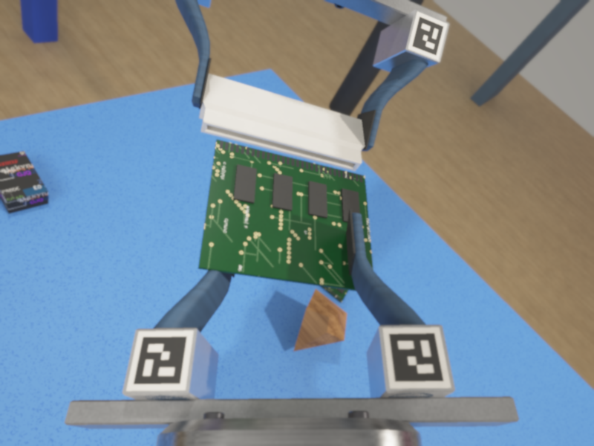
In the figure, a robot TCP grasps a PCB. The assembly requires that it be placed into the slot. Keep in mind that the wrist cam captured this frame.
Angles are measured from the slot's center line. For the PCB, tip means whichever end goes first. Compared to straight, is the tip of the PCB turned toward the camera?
Yes
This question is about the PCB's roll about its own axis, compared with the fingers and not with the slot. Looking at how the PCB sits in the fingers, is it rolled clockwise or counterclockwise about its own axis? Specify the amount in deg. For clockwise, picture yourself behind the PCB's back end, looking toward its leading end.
Clockwise, 23°
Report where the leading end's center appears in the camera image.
(294, 159)
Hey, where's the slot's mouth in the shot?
(285, 148)
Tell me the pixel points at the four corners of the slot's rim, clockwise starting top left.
(208, 126), (355, 164), (352, 168), (207, 130)
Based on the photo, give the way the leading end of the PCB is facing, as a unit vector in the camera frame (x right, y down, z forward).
[0.01, -0.88, 0.48]
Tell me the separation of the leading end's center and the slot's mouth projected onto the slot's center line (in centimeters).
0.6 cm
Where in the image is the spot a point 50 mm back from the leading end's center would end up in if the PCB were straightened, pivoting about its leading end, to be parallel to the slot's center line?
(294, 276)
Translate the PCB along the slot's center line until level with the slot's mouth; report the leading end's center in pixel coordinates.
(294, 147)
